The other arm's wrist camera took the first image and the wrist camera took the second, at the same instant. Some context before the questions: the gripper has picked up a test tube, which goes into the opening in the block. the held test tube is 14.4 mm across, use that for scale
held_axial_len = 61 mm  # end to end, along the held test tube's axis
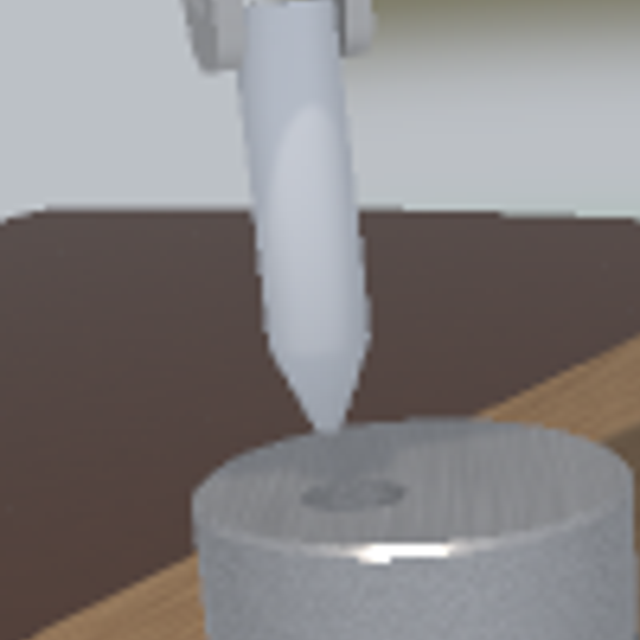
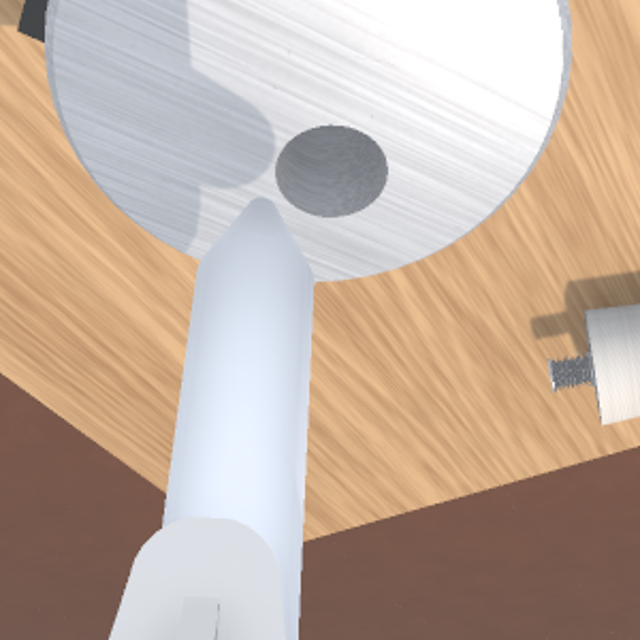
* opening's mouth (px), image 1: [353, 494]
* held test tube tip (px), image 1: [328, 429]
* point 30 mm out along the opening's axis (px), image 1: [335, 285]
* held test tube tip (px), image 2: [261, 208]
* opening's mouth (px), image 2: [331, 173]
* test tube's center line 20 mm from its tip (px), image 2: [251, 325]
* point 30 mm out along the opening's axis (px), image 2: [328, 345]
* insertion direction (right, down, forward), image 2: [0.04, -0.84, 0.54]
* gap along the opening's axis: 7.5 mm
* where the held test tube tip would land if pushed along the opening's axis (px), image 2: [264, 169]
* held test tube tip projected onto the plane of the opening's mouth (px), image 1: [332, 479]

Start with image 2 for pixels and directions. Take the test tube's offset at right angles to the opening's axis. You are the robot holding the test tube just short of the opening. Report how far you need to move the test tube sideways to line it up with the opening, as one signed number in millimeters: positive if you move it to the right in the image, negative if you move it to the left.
+8.9 mm

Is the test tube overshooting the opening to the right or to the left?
left

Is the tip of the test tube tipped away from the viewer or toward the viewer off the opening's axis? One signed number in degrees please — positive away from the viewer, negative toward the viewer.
0

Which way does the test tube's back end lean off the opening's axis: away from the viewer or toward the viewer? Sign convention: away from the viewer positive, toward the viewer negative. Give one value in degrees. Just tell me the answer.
0

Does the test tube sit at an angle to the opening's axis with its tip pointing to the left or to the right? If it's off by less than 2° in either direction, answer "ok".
ok
